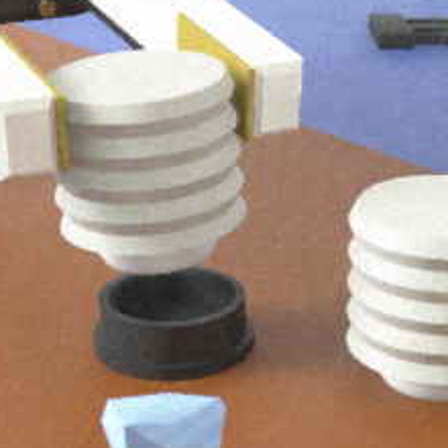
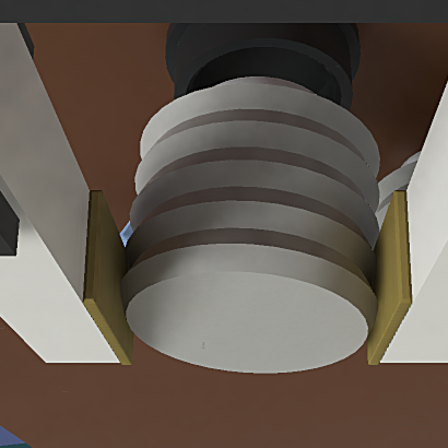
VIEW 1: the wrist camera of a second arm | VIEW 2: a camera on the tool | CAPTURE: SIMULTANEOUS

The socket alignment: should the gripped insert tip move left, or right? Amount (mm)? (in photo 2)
Right, 0.2 mm

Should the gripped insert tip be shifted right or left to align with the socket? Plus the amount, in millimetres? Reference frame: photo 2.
Right, 0.2 mm

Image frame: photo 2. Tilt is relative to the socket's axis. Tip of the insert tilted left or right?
Right

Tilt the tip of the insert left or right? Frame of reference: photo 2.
Left

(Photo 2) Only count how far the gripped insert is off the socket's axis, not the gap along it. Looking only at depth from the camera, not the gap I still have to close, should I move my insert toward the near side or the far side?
Toward the far side.

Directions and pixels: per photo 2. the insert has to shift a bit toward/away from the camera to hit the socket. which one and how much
away, 5.3 mm
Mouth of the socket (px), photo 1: [172, 294]
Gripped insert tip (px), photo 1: [159, 249]
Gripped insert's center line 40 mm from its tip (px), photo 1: [135, 81]
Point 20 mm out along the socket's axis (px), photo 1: [167, 214]
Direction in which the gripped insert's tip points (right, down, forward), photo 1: [0.04, 0.84, 0.55]
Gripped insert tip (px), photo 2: [262, 123]
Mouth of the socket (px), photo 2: [263, 100]
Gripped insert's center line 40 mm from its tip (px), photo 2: [247, 321]
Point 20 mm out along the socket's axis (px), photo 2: [264, 188]
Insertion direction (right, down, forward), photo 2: [-0.01, -0.90, 0.43]
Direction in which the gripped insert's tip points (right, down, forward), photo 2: [0.06, -0.90, 0.43]
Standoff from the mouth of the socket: 9.5 mm
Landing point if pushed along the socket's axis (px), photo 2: [262, 82]
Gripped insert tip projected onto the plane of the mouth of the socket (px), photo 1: [161, 286]

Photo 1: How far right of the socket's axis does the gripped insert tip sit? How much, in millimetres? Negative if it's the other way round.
-2.3

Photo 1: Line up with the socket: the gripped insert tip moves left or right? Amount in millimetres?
Right, 2.3 mm
